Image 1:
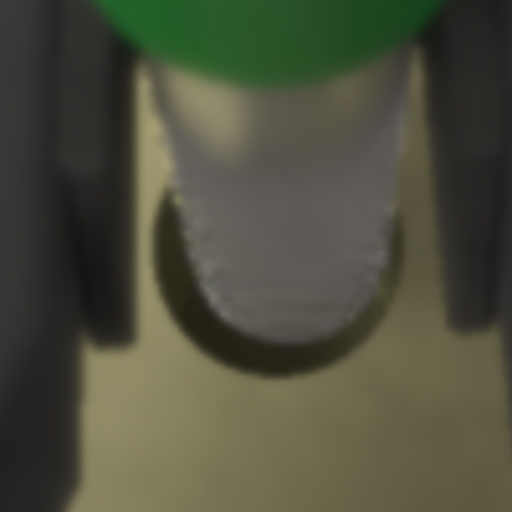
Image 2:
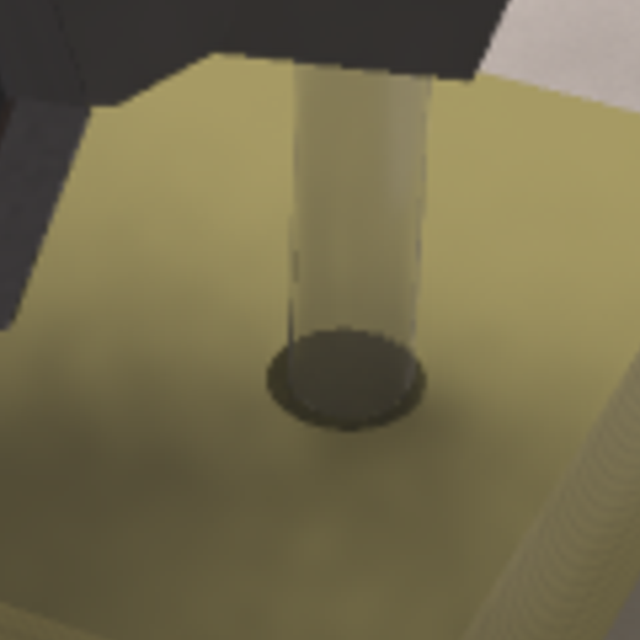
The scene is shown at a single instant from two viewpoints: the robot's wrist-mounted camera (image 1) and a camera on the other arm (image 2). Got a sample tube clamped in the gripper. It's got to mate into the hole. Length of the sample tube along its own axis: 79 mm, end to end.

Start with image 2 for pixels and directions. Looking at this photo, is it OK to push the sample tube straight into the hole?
Yes. It's lined up and straight, so guide it straight in.
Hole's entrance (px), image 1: [277, 244]
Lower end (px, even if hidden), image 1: [289, 241]
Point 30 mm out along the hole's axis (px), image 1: [268, 126]
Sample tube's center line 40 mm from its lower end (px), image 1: [279, 70]
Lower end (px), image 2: [349, 382]
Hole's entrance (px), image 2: [346, 379]
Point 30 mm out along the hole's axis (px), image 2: [358, 114]
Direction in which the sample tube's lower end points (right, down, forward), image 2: [0.06, 0.75, 0.66]
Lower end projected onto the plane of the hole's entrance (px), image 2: [349, 383]
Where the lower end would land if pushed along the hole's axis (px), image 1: [289, 242]
